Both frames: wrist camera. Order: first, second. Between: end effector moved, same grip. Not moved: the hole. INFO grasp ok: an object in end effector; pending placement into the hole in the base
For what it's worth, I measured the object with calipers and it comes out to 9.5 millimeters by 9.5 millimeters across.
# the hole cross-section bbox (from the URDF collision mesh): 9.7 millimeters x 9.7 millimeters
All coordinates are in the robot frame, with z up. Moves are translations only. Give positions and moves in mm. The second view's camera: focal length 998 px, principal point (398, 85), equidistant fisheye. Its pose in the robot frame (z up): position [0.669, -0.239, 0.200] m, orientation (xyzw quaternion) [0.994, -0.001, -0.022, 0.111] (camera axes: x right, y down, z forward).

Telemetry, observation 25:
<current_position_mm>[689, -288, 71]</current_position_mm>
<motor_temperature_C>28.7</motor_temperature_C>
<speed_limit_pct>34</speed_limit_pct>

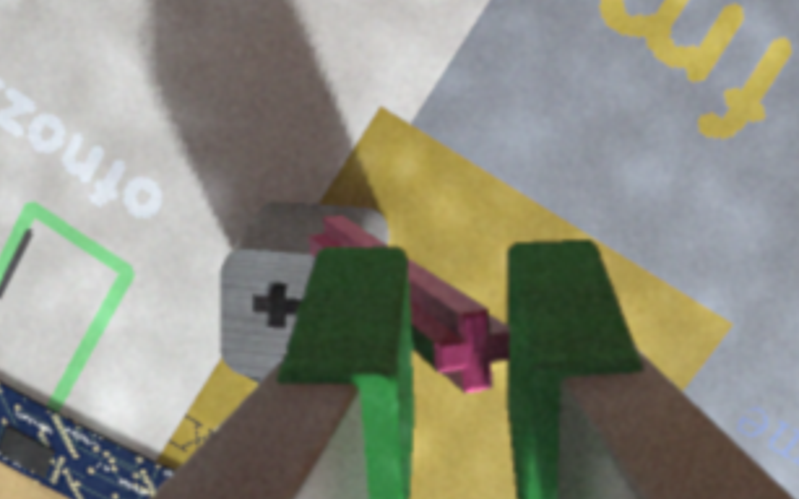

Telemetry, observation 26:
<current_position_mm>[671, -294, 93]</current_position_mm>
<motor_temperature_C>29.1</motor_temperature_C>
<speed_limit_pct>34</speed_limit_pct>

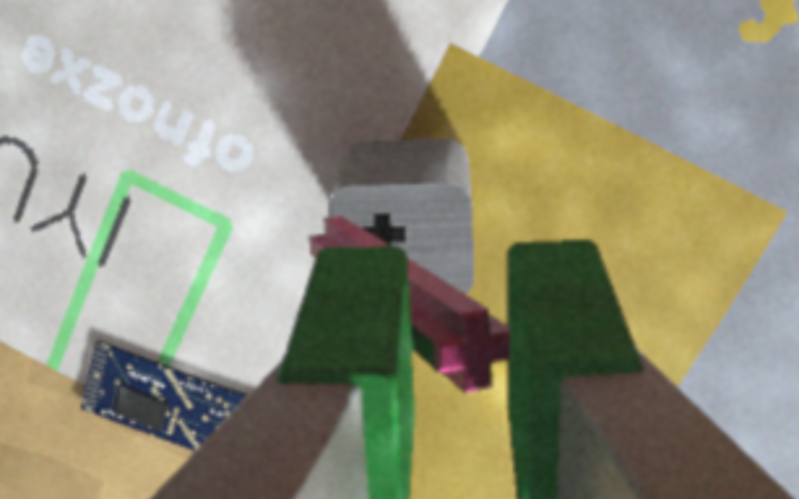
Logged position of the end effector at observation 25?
[689, -288, 71]

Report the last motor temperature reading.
29.1 C

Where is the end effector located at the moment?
[671, -294, 93]

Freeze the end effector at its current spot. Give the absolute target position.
[671, -294, 93]

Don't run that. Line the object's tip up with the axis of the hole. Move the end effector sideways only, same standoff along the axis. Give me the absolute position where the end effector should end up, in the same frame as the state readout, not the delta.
[678, -302, 93]
